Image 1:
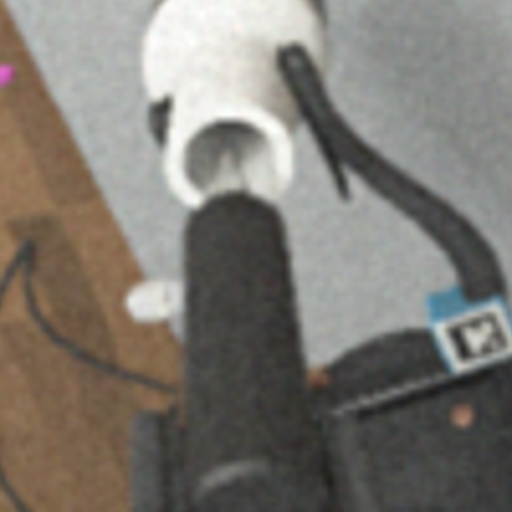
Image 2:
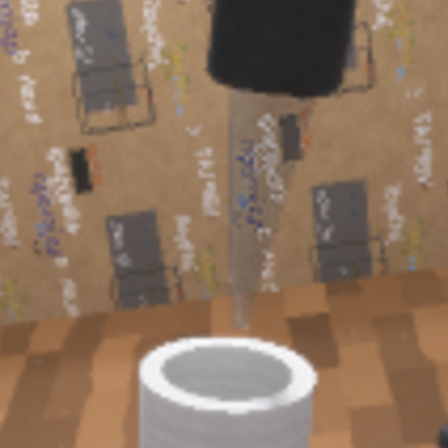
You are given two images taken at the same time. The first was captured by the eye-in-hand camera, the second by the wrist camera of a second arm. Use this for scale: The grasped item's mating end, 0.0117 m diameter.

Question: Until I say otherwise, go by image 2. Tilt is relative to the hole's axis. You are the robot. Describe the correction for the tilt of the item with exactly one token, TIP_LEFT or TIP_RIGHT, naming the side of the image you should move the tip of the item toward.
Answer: TIP_RIGHT
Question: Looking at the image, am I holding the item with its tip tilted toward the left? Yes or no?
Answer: Yes
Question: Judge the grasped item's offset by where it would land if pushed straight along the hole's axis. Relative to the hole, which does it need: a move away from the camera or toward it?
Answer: toward
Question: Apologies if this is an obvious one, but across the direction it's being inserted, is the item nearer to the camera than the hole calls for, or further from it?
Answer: further
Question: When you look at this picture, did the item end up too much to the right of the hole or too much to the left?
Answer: right
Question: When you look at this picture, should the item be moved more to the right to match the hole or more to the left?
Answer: left
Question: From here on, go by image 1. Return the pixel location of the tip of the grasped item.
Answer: [228, 156]
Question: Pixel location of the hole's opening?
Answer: [229, 161]
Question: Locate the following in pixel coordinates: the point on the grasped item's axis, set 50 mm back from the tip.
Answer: [238, 282]
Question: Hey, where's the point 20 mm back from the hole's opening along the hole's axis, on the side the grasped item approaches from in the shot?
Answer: [225, 210]
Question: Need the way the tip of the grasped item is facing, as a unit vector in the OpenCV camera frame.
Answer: [0.05, -0.49, 0.87]
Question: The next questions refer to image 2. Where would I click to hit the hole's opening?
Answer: [227, 371]
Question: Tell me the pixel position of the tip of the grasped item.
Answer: [238, 327]
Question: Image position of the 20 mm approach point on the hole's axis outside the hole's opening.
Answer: [235, 234]
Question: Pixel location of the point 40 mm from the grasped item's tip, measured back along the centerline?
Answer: [280, 29]
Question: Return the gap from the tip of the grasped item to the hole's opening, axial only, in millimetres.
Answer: 5 mm
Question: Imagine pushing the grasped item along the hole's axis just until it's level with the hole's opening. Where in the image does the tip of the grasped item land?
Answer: [235, 362]
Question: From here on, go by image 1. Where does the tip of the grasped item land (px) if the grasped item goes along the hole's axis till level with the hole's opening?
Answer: [229, 144]
